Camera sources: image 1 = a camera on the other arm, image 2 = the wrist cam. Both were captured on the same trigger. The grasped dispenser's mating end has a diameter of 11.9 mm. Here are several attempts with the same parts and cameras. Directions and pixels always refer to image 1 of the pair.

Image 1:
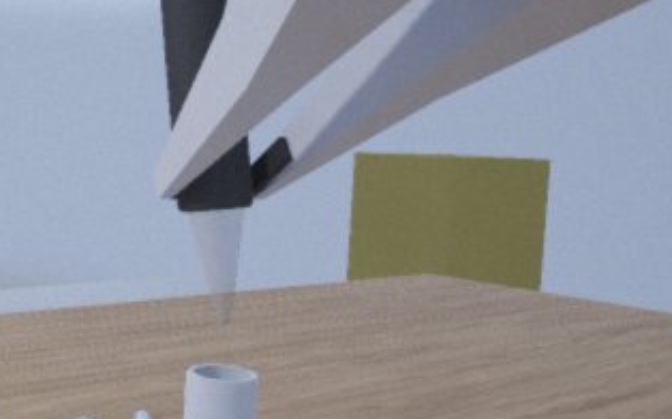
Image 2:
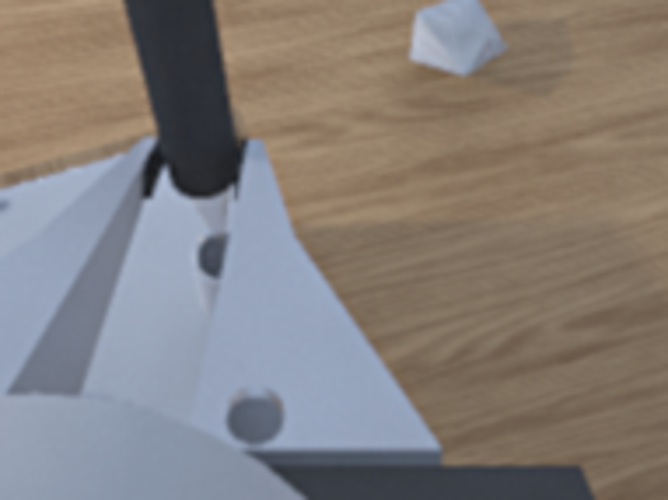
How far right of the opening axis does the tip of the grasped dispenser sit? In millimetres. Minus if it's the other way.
0
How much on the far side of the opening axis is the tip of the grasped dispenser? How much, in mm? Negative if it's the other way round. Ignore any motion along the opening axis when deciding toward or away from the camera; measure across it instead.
0
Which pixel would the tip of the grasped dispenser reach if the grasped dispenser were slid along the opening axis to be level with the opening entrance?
[222, 372]

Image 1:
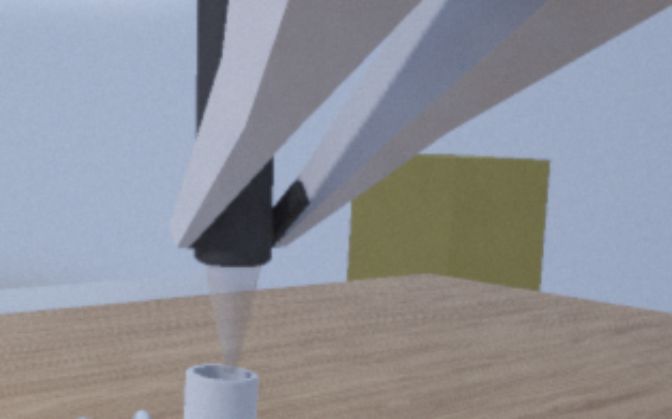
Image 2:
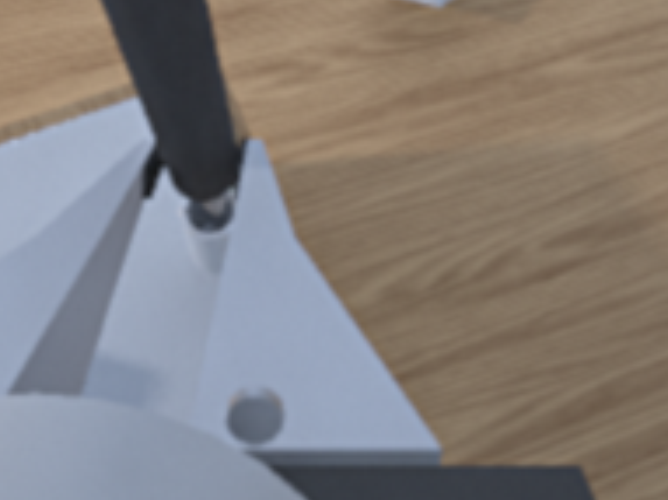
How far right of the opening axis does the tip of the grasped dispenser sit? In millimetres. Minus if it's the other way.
2
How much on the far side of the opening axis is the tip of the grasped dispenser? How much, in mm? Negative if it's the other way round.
0
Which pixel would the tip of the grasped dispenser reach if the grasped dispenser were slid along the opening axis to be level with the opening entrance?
[230, 373]

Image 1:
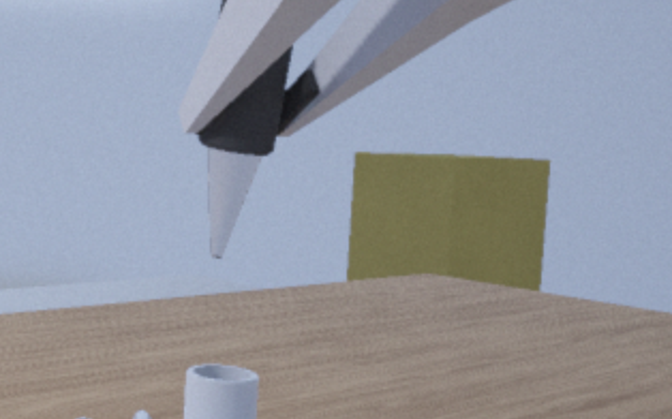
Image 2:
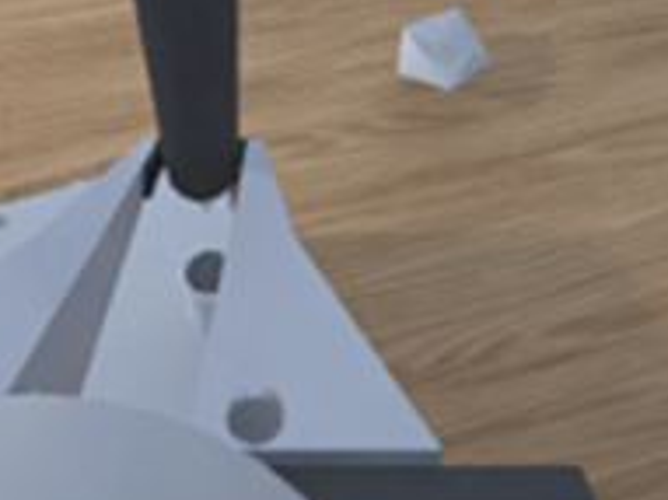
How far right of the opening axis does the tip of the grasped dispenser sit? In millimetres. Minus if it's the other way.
-3
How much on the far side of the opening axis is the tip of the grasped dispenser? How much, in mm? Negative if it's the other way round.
6
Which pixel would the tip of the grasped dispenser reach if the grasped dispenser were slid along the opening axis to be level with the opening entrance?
[209, 365]

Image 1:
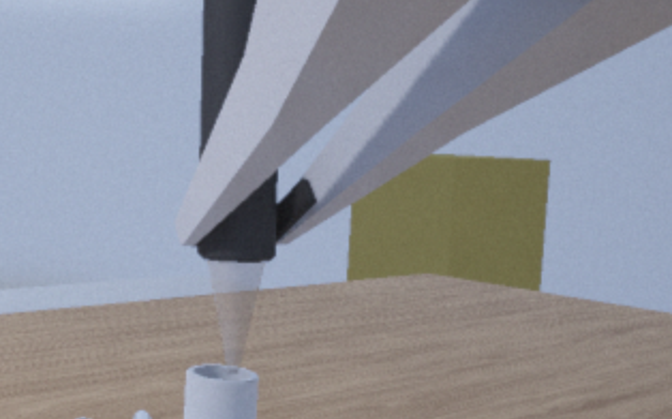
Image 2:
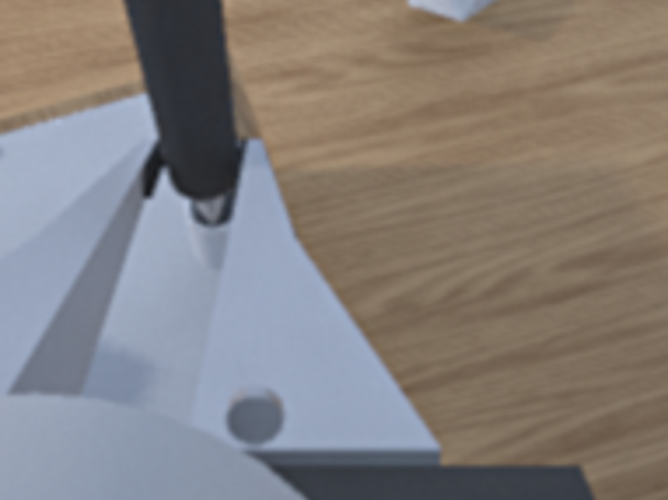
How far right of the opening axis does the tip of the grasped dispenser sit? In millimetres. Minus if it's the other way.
2
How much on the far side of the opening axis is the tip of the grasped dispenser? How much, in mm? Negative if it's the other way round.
-3
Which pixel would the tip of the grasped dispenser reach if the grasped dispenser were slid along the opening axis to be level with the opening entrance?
[232, 377]

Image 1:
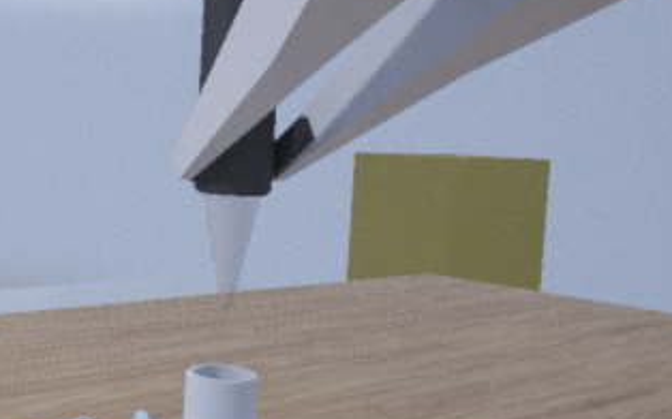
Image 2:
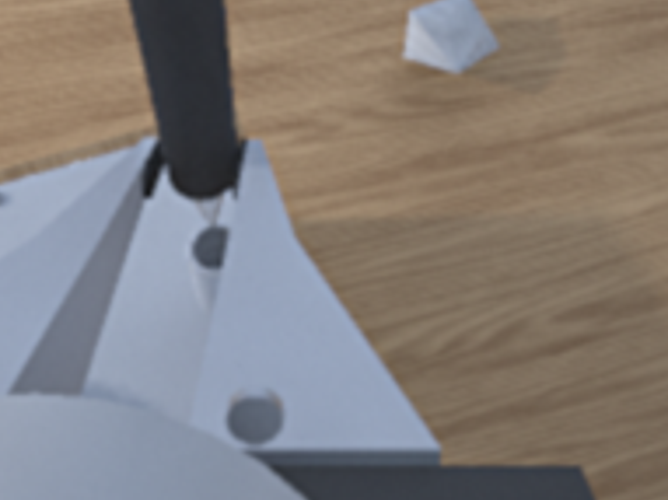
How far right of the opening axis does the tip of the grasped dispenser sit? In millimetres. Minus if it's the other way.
0
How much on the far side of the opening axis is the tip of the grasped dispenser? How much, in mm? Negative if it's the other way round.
0
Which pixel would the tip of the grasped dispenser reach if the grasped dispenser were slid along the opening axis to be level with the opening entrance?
[222, 372]

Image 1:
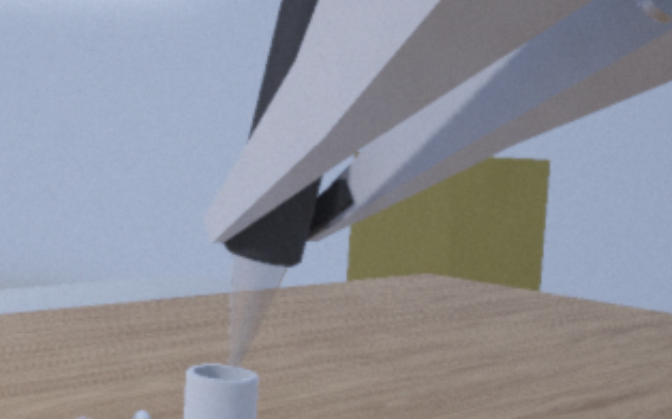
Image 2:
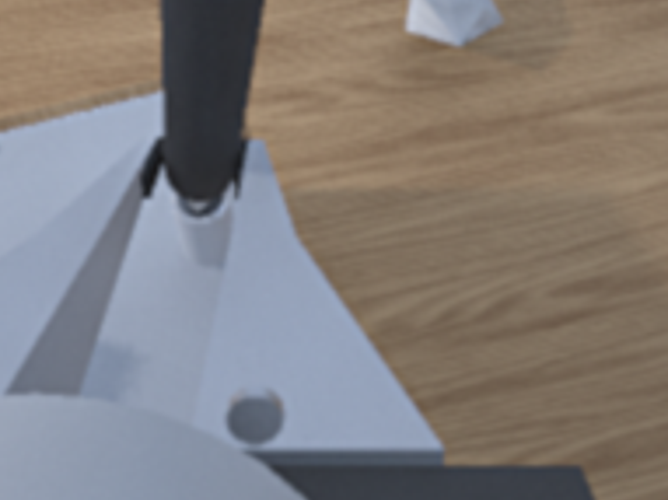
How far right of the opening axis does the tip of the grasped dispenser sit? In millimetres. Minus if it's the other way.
2
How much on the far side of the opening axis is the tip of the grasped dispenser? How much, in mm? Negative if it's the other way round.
-4
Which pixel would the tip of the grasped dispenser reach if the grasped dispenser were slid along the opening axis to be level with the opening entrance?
[233, 378]
